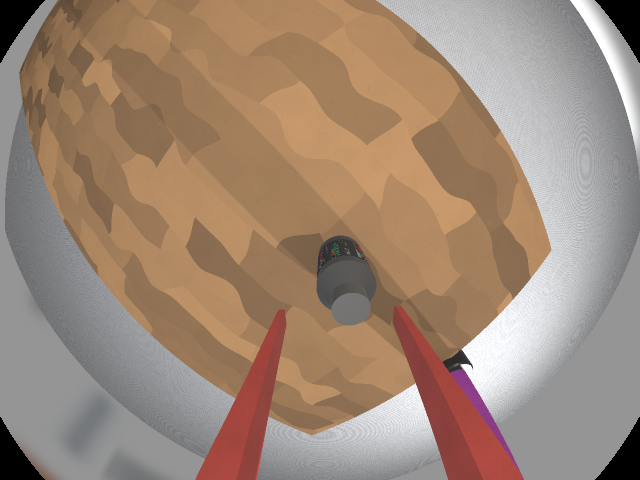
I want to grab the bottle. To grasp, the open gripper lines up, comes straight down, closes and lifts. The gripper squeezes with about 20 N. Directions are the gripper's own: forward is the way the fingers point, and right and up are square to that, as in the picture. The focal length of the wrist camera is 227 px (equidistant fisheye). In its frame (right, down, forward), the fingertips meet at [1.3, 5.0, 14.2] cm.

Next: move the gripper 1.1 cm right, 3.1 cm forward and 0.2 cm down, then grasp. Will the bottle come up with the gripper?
Yes.

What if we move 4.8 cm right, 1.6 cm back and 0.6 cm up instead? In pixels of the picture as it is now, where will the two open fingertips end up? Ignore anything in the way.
[363, 323] and [466, 311]

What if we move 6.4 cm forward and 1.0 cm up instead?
[295, 265] and [375, 263]

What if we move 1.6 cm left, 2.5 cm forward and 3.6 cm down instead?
[275, 334] and [361, 333]

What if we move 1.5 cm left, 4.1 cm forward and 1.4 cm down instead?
[277, 301] and [361, 300]

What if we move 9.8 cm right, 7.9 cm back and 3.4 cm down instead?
[459, 431] and [541, 392]

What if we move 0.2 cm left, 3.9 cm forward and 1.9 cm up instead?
[288, 267] and [380, 265]

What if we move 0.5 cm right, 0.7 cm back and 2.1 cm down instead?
[294, 347] and [398, 342]

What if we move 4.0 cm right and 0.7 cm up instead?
[346, 307] and [446, 299]
